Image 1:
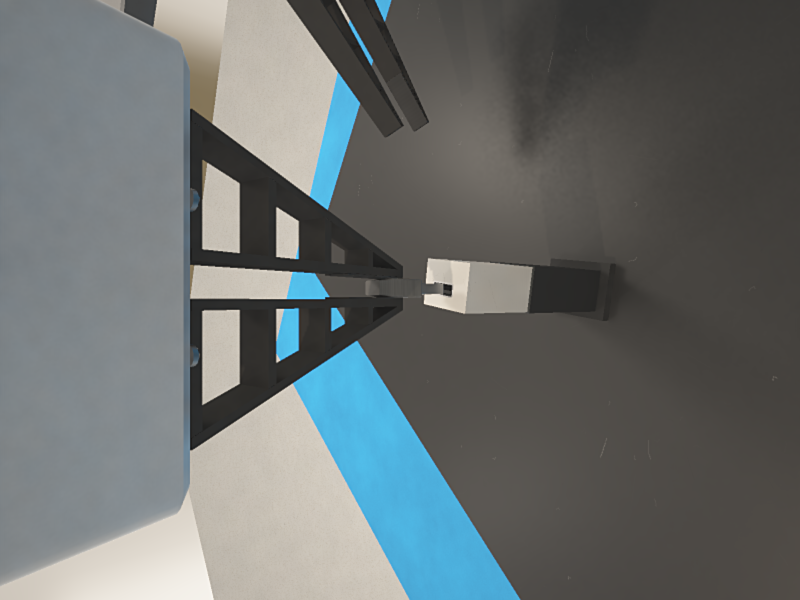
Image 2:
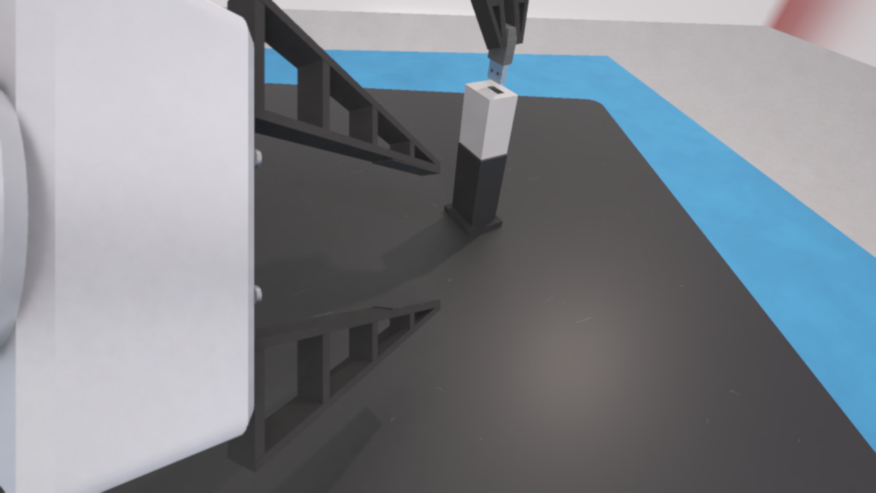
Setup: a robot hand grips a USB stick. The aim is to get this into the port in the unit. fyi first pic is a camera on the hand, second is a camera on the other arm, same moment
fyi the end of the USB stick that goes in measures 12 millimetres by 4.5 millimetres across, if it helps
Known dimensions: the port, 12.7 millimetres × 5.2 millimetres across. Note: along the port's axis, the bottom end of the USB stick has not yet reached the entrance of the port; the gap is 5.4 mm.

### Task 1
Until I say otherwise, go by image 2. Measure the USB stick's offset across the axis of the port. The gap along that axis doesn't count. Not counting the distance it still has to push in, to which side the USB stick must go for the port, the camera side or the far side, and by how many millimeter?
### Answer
To the camera side, 1 mm.
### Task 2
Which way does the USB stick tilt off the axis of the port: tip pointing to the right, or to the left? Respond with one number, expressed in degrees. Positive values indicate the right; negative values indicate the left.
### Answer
-1.9
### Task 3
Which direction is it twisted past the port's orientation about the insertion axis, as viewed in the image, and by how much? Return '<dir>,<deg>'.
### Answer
counterclockwise,8.2
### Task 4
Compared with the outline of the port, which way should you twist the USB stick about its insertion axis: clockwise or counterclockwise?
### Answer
Twist it clockwise.
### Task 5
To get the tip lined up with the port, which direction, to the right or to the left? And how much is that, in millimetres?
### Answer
1 mm right
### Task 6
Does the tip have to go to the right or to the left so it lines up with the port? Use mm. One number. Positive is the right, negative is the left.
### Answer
1
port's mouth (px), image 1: (442, 289)
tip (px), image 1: (435, 289)
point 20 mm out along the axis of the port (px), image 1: (406, 288)
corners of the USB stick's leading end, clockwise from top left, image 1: (427, 284), (443, 283), (443, 294), (427, 294)
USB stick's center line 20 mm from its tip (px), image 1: (396, 288)
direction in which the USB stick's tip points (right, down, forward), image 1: [0.84, 0.01, 0.54]
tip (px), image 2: (495, 80)
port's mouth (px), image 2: (495, 89)
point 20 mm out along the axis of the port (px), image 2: (500, 56)
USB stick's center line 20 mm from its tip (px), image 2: (502, 47)
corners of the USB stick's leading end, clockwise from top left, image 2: (486, 77), (491, 76), (504, 83), (499, 85)
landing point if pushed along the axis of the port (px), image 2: (494, 89)
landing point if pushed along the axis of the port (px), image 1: (444, 289)
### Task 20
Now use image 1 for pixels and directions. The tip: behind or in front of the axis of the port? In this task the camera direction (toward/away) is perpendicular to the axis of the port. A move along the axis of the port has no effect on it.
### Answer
in front
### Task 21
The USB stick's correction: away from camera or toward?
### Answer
Away from the camera.
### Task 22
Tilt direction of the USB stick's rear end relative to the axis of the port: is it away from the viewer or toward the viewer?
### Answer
away
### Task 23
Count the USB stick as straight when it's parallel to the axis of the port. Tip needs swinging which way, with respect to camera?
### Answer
Away from the camera.
